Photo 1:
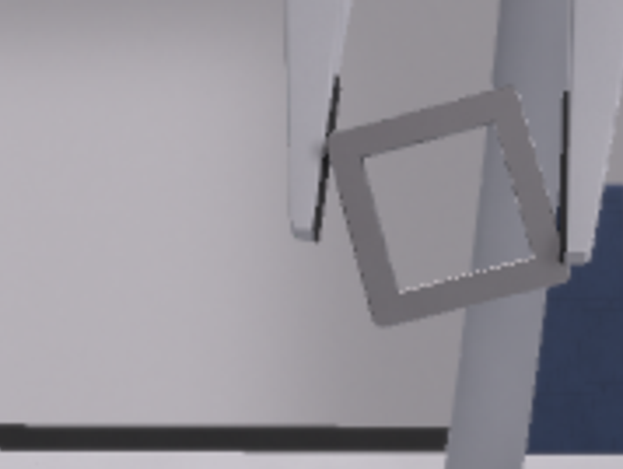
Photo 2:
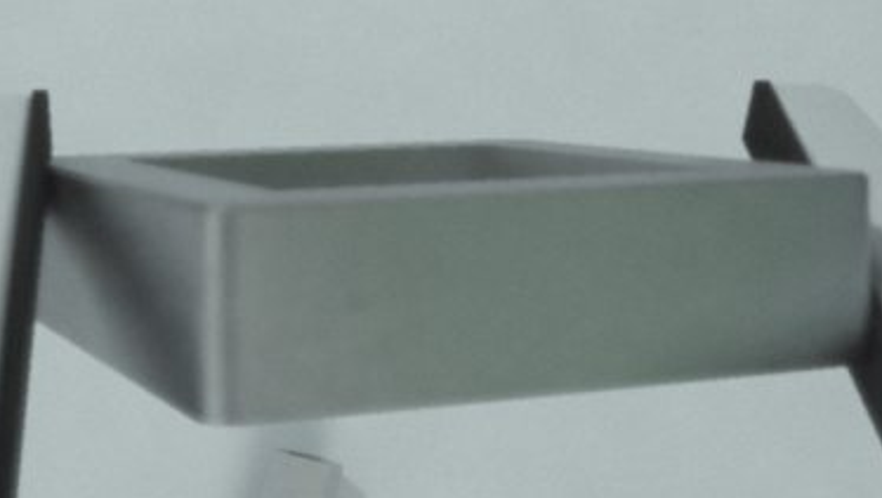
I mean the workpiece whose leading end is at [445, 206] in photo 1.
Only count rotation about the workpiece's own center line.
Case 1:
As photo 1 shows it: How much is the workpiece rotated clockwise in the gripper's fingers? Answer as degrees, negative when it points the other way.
-19
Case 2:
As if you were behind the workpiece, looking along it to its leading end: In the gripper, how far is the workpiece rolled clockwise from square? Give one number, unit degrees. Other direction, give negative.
19
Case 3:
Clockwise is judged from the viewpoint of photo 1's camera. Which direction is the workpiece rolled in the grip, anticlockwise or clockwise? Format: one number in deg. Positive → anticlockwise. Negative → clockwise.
19
